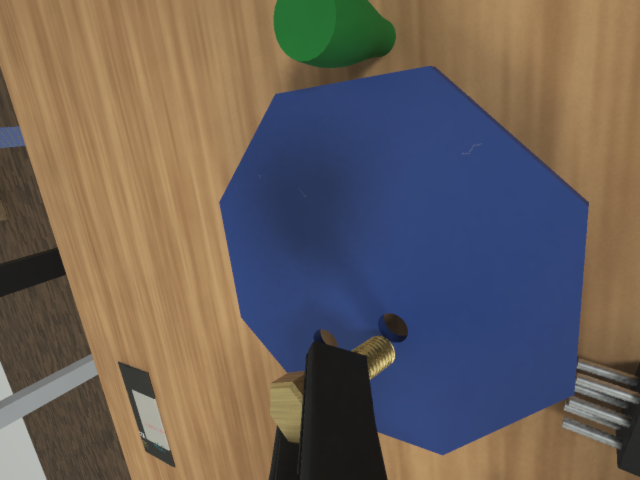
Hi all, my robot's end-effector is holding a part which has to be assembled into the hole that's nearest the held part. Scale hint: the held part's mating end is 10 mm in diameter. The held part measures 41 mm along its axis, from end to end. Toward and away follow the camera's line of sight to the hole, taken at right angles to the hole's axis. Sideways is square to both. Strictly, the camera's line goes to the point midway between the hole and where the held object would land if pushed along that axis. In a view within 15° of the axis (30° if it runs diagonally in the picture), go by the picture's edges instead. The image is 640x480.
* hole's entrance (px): (392,328)
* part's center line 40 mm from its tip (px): (291,413)
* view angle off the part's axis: 43 degrees
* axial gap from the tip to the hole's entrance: 5.6 mm
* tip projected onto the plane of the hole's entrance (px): (389,340)

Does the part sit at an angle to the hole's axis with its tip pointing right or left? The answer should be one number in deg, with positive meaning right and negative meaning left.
10

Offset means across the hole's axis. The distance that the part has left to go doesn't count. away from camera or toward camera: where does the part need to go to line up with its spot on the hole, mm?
toward camera, 4.8 mm

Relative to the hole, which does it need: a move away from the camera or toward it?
toward
